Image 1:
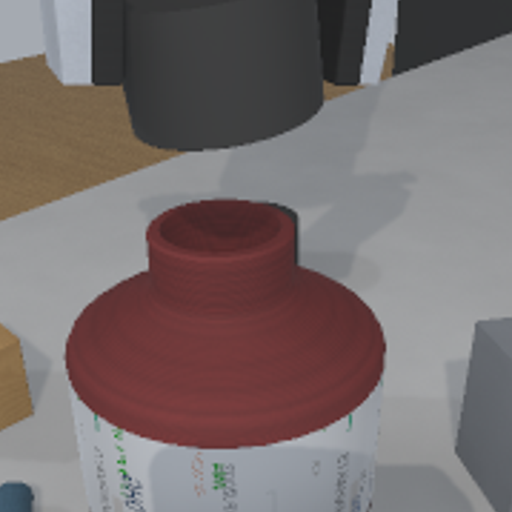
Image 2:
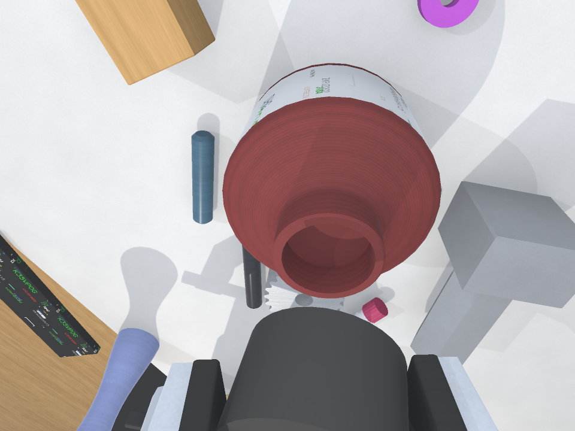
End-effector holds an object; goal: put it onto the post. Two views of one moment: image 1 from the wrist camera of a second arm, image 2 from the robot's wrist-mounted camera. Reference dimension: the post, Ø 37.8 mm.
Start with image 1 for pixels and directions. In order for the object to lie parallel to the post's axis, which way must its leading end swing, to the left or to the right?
left

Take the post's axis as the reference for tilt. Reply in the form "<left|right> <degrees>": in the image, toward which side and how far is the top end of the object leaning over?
left 7.1

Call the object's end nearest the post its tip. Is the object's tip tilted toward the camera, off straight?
No.

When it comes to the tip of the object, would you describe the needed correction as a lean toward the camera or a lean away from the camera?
Toward

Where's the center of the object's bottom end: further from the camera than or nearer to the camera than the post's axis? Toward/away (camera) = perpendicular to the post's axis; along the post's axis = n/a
nearer

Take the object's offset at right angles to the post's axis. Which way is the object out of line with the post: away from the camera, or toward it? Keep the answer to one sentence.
It is out of line toward the camera.

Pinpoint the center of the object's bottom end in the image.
[227, 112]

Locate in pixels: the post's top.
[219, 225]

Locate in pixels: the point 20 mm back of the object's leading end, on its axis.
[213, 20]

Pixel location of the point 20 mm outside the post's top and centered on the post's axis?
[217, 149]

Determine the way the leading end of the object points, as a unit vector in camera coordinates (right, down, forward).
[0.17, 0.83, 0.54]

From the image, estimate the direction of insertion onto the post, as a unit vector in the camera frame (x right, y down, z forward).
[0.05, 0.87, 0.49]

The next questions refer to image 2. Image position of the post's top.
[327, 261]

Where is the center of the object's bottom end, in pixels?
[325, 358]

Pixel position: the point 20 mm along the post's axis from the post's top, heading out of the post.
[327, 308]

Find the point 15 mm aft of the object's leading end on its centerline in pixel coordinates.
[316, 413]

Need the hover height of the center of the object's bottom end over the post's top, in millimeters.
31 mm

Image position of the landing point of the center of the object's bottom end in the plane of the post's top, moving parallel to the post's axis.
[326, 278]

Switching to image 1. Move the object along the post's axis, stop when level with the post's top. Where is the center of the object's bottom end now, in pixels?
[230, 238]
